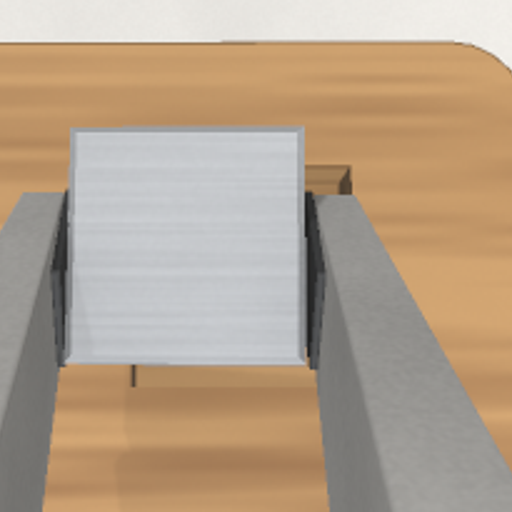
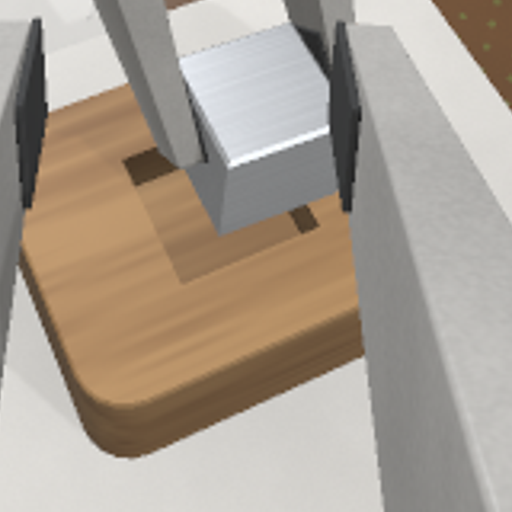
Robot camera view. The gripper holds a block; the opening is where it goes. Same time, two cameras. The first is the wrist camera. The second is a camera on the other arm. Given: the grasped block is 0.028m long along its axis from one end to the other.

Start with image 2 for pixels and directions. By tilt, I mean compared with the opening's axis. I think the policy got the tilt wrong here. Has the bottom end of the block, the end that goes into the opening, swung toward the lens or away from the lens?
toward

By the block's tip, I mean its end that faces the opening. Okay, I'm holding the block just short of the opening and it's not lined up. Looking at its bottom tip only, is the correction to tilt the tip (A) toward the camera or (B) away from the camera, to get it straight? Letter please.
B

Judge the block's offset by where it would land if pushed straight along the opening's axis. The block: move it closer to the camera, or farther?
Closer

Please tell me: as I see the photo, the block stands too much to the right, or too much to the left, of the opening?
Too much to the right
